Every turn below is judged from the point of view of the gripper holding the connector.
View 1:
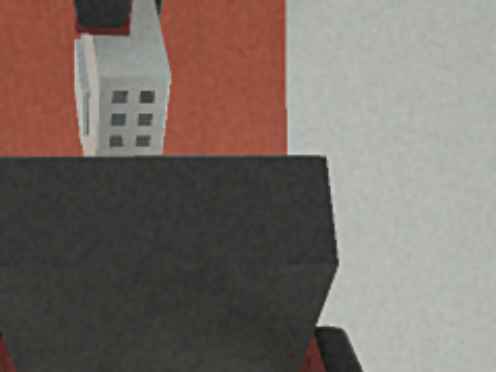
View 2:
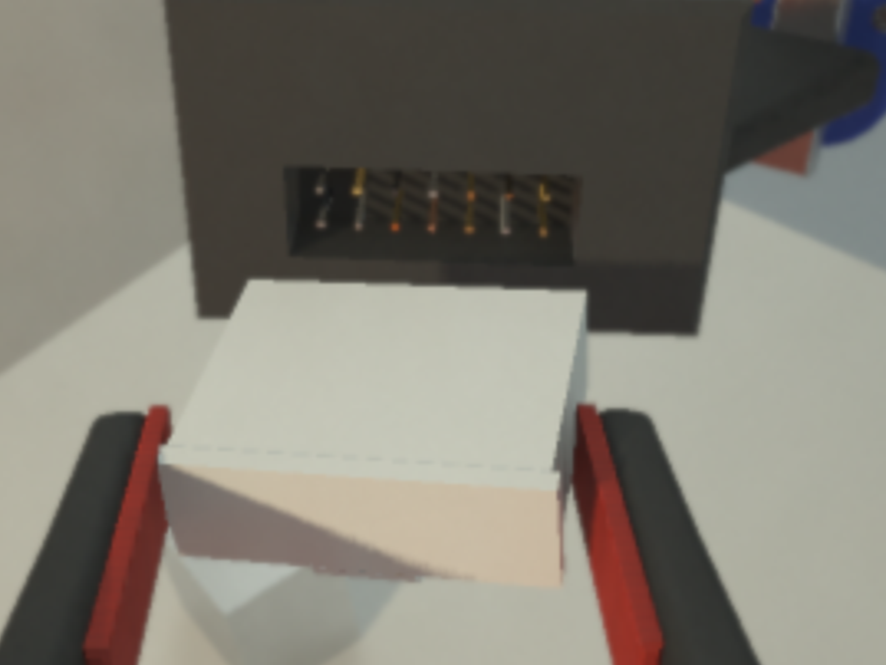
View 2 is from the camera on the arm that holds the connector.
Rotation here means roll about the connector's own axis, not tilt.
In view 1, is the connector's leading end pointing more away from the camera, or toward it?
toward

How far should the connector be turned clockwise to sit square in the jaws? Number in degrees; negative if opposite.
7

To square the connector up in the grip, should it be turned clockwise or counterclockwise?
clockwise
